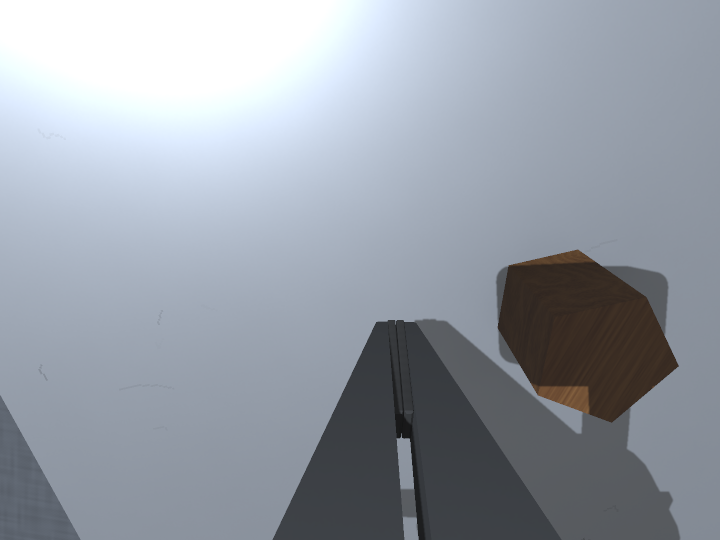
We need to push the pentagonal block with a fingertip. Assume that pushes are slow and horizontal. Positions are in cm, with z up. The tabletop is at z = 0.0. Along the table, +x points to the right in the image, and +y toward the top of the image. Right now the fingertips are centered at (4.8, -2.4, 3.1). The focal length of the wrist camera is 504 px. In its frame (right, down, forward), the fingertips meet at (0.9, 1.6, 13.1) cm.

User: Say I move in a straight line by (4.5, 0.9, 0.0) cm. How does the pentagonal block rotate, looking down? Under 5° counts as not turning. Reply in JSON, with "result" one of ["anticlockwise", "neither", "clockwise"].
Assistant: {"result": "clockwise"}
